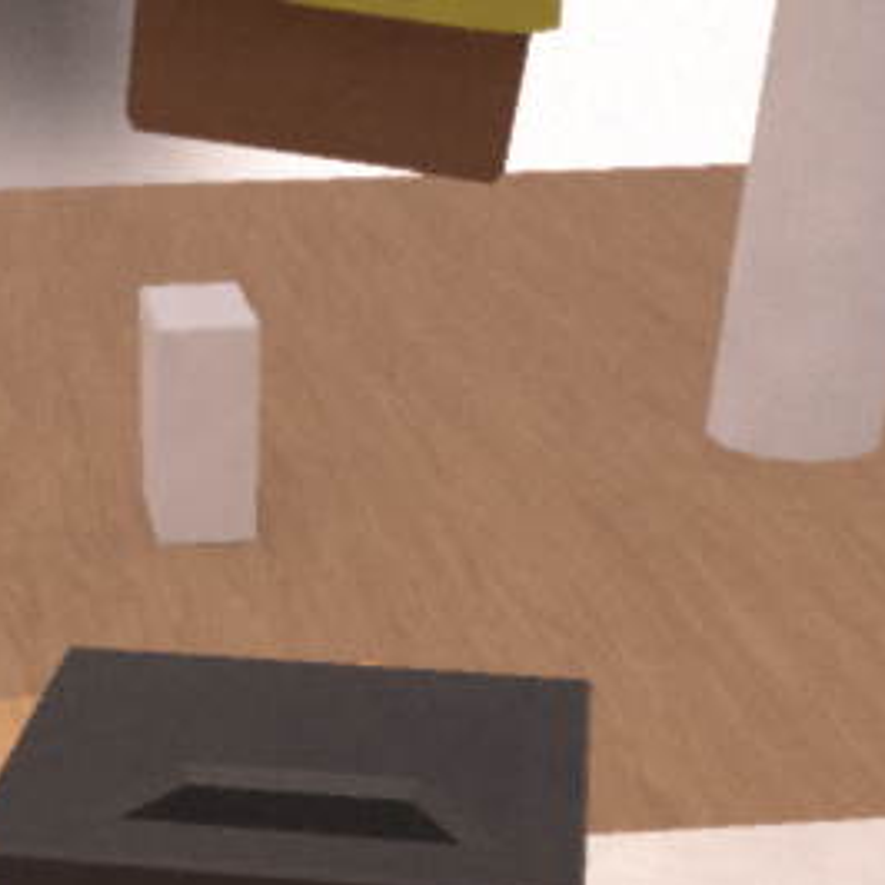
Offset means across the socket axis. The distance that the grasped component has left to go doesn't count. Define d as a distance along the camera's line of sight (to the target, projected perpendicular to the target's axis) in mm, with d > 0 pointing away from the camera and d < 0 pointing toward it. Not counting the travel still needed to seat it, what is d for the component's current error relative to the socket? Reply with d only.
11.2

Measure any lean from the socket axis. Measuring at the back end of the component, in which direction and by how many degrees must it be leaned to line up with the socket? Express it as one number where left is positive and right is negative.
+7°
